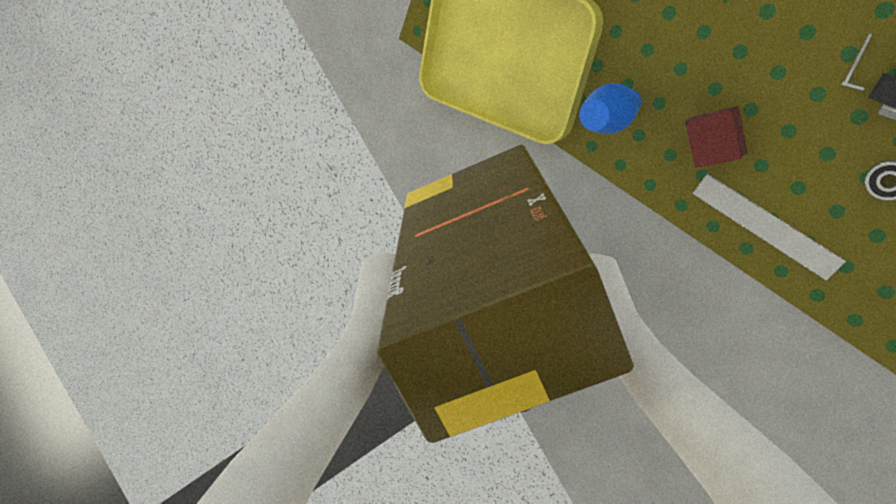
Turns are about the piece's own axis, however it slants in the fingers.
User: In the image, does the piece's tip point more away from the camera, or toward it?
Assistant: Away
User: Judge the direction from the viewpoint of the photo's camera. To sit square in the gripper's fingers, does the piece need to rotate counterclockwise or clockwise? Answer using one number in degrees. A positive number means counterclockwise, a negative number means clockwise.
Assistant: -24
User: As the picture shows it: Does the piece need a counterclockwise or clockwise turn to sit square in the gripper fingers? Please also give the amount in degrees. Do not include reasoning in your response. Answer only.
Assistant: 24° clockwise
